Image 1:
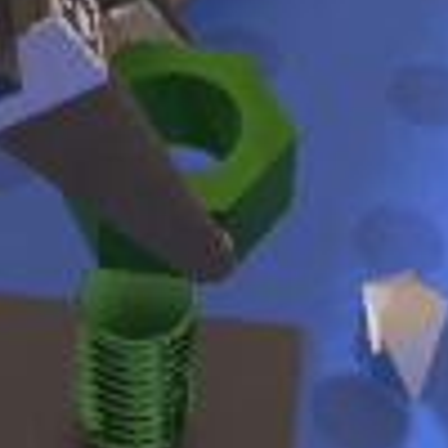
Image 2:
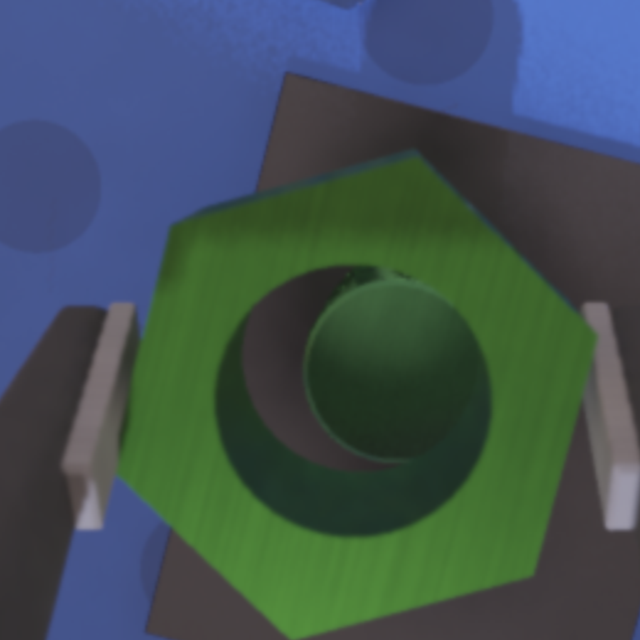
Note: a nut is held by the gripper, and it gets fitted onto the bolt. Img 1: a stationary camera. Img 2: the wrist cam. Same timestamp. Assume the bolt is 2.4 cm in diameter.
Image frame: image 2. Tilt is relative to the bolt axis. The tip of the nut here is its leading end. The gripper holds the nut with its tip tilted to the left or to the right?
The tip is tilted to the left.
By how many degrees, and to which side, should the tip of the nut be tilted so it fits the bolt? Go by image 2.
1.8° to the right
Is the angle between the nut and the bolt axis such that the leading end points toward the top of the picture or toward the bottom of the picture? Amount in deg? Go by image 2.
up, 1.0 deg
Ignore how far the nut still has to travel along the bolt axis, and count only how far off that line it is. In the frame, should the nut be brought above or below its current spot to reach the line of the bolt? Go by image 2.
Below
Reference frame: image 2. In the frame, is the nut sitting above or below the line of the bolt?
Above
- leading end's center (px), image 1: (172, 194)
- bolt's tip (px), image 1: (136, 295)
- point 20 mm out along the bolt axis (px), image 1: (139, 227)
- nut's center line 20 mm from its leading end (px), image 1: (175, 123)
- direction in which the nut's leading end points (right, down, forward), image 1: [-0.01, 0.72, 0.69]
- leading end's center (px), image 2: (360, 356)
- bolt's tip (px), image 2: (395, 372)
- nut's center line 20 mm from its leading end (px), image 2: (353, 401)
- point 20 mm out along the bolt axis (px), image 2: (389, 408)
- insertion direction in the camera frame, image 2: [0.03, -0.07, 1.00]
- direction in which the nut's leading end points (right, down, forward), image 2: [0.00, -0.08, 1.00]
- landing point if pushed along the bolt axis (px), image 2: (373, 319)
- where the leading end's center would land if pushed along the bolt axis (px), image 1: (168, 281)
